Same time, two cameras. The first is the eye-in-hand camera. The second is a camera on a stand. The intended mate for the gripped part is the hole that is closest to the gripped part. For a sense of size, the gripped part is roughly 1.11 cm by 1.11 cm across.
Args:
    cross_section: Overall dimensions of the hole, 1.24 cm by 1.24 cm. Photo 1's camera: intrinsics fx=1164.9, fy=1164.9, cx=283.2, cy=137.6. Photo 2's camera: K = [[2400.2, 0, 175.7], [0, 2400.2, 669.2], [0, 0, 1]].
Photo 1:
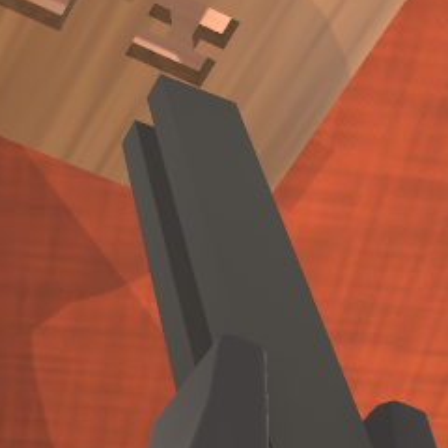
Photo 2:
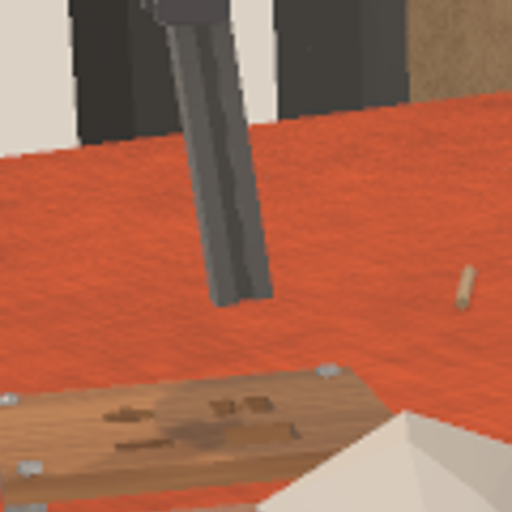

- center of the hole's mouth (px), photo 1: (182,38)
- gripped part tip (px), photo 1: (178,123)
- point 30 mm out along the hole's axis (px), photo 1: (188,155)
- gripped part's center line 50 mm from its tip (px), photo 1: (260,390)
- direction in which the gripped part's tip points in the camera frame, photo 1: [-0.23, -0.52, 0.83]
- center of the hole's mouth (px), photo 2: (241,405)
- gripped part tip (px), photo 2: (242,300)
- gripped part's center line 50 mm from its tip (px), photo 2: (201,43)
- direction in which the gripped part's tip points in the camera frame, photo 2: [0.16, 0.95, 0.26]
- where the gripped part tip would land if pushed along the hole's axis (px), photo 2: (247,405)
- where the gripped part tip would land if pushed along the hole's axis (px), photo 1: (175,42)
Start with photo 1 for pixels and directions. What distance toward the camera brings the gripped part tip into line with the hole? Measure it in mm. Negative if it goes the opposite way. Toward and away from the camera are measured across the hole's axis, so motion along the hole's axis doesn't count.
0.6
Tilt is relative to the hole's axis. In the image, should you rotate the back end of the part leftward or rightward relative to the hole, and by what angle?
Leftward, 7.7°
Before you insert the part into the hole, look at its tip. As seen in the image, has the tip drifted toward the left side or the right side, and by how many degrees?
The left side, 7.7 degrees
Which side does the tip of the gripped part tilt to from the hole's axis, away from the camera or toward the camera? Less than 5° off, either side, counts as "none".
none
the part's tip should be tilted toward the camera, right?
yes
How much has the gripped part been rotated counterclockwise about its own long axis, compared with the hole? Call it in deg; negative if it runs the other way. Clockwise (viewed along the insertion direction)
0.0
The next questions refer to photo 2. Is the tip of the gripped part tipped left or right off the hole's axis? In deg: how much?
right, 6.2°
